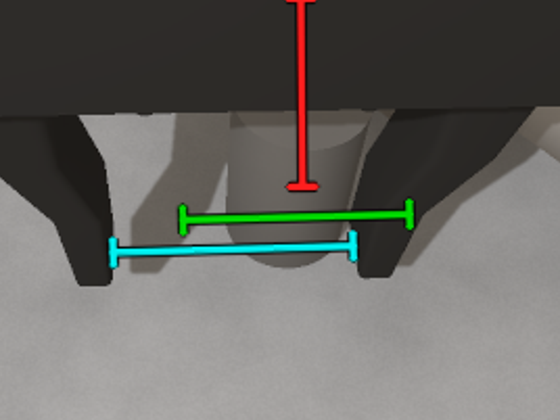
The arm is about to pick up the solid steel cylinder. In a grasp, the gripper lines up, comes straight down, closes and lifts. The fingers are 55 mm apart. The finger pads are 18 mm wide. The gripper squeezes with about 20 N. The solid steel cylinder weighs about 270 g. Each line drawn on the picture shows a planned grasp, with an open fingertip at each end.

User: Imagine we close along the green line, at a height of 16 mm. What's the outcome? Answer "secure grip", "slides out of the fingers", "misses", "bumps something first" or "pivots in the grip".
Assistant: secure grip
